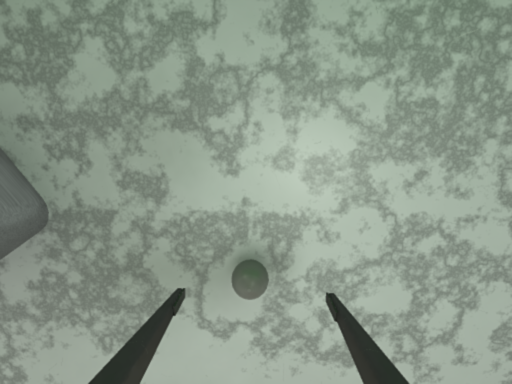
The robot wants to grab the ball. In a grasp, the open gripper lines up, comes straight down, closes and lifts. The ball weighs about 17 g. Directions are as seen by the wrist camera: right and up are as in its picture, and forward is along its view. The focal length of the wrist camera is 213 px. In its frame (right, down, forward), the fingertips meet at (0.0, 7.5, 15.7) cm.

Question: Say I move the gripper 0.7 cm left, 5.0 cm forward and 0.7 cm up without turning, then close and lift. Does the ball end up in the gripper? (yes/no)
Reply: no

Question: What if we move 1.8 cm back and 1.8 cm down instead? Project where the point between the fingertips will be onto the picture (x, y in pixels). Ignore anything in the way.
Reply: (255, 334)

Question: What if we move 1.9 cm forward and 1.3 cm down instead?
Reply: (255, 298)

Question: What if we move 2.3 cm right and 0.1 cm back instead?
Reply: (287, 294)

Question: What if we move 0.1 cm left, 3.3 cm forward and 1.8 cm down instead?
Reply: (253, 296)
